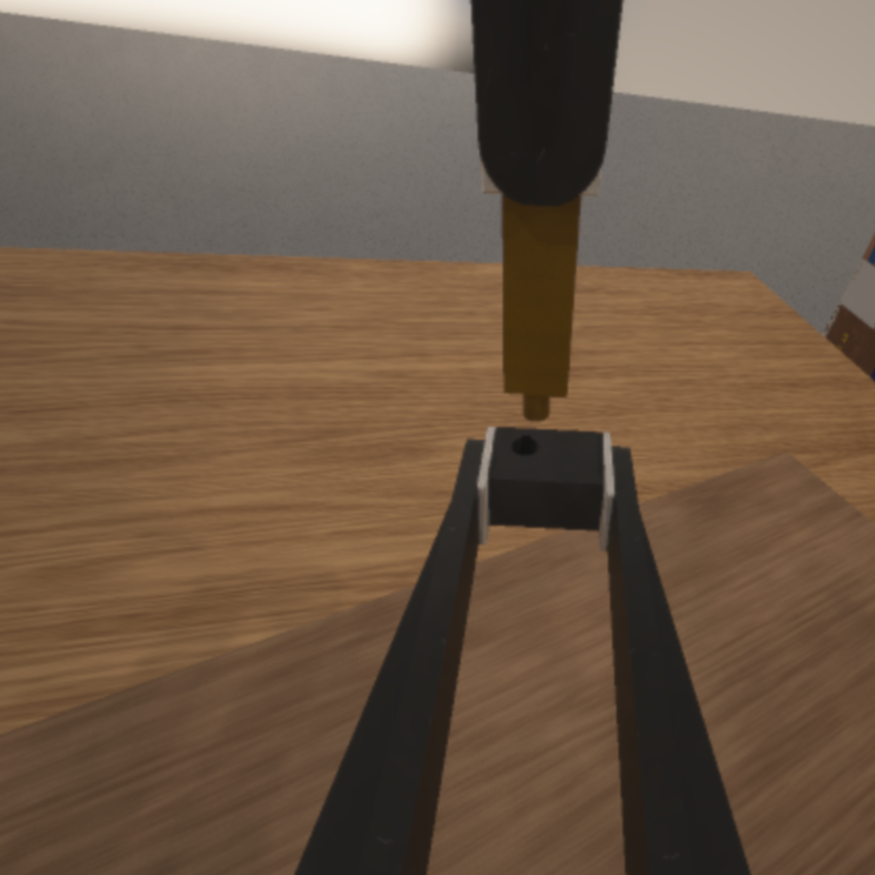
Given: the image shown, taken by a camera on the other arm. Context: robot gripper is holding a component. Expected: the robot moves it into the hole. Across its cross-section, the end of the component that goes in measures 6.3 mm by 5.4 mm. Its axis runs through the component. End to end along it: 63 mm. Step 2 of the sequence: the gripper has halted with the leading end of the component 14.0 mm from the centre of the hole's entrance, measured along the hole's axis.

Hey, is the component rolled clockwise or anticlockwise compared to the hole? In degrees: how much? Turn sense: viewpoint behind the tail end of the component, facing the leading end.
clockwise, 2°

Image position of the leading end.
(535, 413)

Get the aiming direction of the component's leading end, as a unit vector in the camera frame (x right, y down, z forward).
[-0.03, 0.77, 0.63]

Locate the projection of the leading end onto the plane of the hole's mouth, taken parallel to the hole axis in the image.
(534, 466)

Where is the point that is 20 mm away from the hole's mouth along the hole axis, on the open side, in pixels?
(526, 369)

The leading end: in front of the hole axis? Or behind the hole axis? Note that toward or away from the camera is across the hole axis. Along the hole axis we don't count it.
in front

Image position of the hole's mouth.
(525, 446)

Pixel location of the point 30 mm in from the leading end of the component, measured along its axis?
(540, 270)
